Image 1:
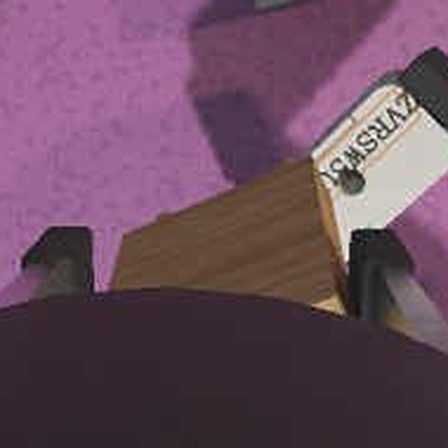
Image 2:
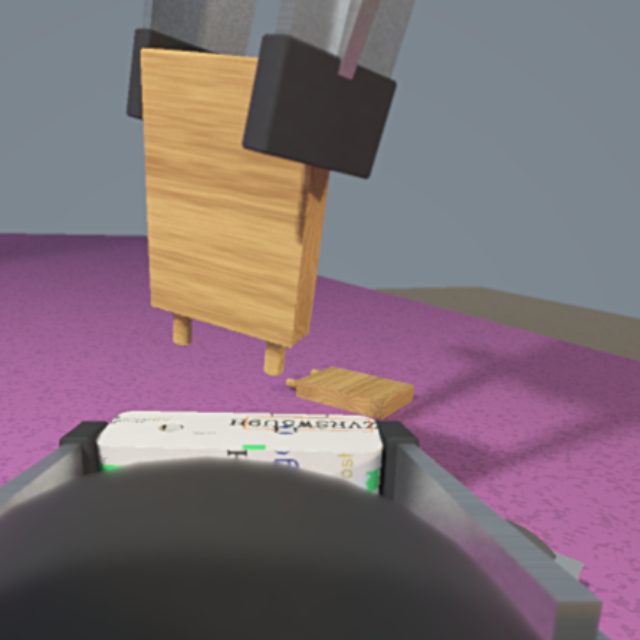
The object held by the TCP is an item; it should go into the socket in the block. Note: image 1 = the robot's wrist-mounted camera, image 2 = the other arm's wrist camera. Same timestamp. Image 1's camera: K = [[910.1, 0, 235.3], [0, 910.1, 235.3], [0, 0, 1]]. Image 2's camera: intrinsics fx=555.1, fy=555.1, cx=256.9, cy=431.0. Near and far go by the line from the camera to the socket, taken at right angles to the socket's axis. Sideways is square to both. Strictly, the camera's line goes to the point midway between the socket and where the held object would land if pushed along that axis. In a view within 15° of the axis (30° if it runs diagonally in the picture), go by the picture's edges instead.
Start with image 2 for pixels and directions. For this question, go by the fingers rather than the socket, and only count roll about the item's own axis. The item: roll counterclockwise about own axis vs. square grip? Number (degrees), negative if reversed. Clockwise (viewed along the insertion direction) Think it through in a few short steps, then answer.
Across its tip, its midline runs from (175, 340) to (281, 375)
Square in the fingers, that would run from (194, 333) to (263, 384)
So it's rolled about 25° counterclockwise
So: 25

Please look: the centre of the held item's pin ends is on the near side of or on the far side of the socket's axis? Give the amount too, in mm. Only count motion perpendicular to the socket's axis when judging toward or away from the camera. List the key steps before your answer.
Image 2: tip at (226, 357), socket at (227, 428)
Image 1: tip at (227, 195), socket at (306, 224)
Let g be the gap along the axis, d the offset away from image 2's camera, and s the offset to the right in image 2
s ≈ 0.3 mm
In image 2 it looks 17.8 mm out along the axis: 0.93 g + 0.38 d = 17.8
In image 1 it looks -16.5 mm across the axis (right is positive): -0.98 d + 0.22 s = -16.5
Solving: g = 12.2 mm, d = 16.9 mm
So: far side, 16.9 mm

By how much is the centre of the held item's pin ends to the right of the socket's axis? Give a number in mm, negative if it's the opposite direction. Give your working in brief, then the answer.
Tip at (226, 357), socket at (227, 428)
Gap along the axis ≈ 12.3 mm
Pushed straight in, it lands at (228, 403)
Its miss has a component of 1.1 px right
Scale that way ≈ 4.06 px/mm
Offset = 1.1 / 4.06 = 0.3 mm
So: 0.3

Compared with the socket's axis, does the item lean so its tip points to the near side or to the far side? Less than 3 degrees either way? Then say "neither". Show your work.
If it were straight, the item would be seen about 75° from end-on
It's seen about 63° from end-on
Its back end leans 75 - 63 = 12° to the near side, so its tip points to the far side
So: far side

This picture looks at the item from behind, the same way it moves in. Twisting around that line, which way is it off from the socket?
Clockwise.

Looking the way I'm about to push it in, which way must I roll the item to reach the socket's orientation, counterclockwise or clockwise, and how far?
Counterclockwise, 24°.

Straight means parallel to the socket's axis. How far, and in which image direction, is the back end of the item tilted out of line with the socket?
4° to the right

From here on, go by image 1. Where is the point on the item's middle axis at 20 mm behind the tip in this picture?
(225, 238)

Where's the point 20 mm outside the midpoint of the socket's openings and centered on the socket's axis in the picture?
(290, 260)

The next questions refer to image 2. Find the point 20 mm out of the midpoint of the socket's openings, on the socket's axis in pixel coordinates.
(224, 343)

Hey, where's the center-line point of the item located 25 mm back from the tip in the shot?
(230, 258)

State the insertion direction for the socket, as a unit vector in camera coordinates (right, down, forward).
[0.01, 0.92, 0.38]

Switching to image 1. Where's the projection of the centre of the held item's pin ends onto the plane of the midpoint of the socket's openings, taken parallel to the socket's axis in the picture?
(241, 176)
